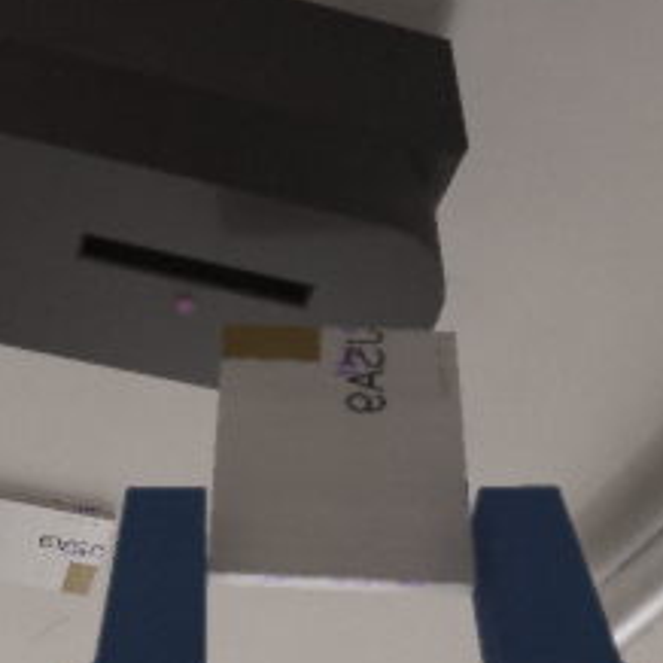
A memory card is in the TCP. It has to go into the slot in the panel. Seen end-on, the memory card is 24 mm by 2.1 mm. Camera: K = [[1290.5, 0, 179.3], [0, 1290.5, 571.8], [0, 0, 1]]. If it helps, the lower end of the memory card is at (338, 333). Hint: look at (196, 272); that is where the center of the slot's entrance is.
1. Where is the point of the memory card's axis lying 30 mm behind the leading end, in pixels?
(339, 566)
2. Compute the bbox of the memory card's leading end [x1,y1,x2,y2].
[223, 321, 455, 345]
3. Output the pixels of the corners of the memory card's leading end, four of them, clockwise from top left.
(223, 321), (455, 330), (452, 345), (223, 336)
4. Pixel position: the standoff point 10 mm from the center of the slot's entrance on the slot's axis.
(194, 337)
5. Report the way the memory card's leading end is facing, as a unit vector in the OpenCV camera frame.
[0.07, -0.81, 0.58]
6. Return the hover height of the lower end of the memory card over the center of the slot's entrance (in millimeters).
6.0 mm
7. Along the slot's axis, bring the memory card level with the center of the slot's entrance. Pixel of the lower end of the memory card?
(335, 294)
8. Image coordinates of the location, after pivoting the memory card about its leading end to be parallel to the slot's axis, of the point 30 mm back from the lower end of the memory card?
(352, 563)
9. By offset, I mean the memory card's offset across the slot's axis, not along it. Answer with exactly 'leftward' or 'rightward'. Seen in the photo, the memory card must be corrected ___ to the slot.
leftward
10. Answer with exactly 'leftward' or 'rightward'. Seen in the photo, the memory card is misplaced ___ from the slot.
rightward
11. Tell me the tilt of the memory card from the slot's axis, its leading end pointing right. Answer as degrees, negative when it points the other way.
2
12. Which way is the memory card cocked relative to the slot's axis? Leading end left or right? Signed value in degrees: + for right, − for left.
2
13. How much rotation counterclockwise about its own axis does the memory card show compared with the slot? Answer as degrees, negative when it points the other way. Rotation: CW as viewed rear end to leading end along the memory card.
16
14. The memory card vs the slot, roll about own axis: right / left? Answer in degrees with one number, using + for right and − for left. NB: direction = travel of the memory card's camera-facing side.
-16
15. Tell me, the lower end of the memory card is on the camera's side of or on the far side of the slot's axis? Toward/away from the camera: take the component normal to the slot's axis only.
Far side
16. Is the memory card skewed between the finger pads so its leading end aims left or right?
Right
